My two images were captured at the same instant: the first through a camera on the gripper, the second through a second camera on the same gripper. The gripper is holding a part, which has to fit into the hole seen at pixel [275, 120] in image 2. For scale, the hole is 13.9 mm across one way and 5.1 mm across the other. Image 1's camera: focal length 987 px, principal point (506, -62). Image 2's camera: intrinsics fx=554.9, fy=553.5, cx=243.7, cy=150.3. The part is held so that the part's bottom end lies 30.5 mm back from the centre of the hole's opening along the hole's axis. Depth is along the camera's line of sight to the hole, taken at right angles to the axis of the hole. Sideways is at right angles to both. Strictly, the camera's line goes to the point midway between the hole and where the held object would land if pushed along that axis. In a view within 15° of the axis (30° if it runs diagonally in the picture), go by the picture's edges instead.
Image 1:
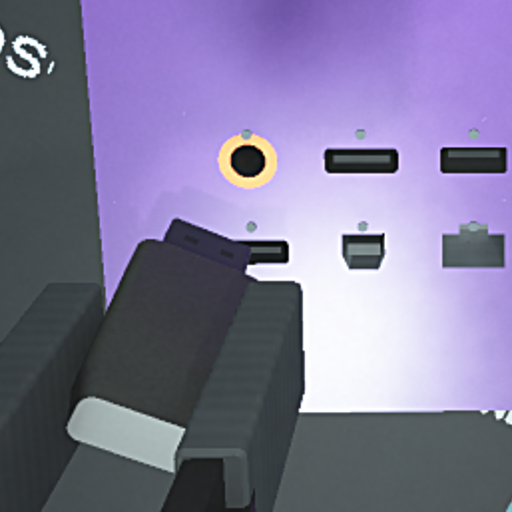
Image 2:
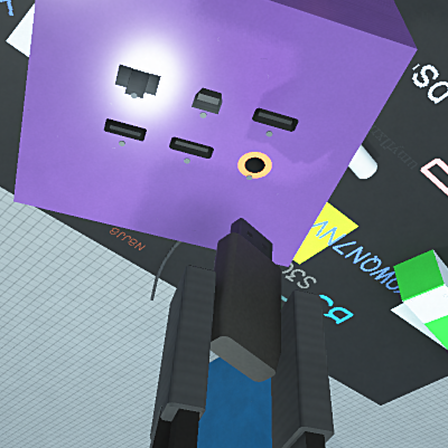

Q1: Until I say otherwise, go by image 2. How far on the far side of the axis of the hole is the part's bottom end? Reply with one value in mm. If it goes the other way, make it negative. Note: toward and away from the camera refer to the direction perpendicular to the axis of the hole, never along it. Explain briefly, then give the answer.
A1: Image 2: tip at (252, 234), hole at (275, 120)
Image 1: tip at (208, 243), hole at (252, 252)
Let g be the gap along the axis, d the offset away from image 2's camera, and s the offset to the right in image 2
s ≈ -7.4 mm
In image 2 it looks 31.7 mm out along the axis: 0.57 g + 0.82 d + 0.03 s = 31.7
In image 1 it looks 1.0 mm out along the axis: 0.53 g - 0.61 d + 0.59 s = 1.0
Solving: g = 30.5 mm, d = 17.7 mm
=> 17.7
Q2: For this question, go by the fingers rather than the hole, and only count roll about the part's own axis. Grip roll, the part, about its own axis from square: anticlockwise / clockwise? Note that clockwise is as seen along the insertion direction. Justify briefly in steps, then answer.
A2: Across its tip, its midline runs from (235, 220) to (268, 247)
Square in the fingers, that would run from (229, 227) to (274, 240)
So it's rolled about 28° clockwise
=> Clockwise
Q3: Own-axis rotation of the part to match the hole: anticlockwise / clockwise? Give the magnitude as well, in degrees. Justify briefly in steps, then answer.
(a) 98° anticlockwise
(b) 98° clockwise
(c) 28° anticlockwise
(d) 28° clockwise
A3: Across its tip, its midline runs from (235, 220) to (268, 247)
Matched to the hole, that would run from (229, 227) to (274, 240)
So it's rolled about 28° clockwise
=> c
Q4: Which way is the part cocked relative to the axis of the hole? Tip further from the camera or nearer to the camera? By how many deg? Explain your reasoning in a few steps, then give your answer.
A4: Tip at (252, 234)
30 mm back along its center line: (245, 320)
If it were straight, that would be at (251, 326)
The difference has a component of 6.2 px nearer to the camera
At about 2.51 px/mm, that's 6.2 / 2.51 = 2.5 mm
Its back end leans asin(2.5 / 30) = 5° that way, so its tip points further from the camera
=> 5° further
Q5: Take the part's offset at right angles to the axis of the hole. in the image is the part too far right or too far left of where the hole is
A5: too far left
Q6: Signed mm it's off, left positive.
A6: 7.4 mm
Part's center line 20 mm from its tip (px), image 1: (180, 324)
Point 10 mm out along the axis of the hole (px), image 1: (240, 281)
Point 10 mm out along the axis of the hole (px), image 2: (276, 139)
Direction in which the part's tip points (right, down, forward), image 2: [0.07, -0.55, 0.83]
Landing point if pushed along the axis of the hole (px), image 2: (252, 165)
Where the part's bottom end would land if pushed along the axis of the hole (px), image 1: (251, 159)
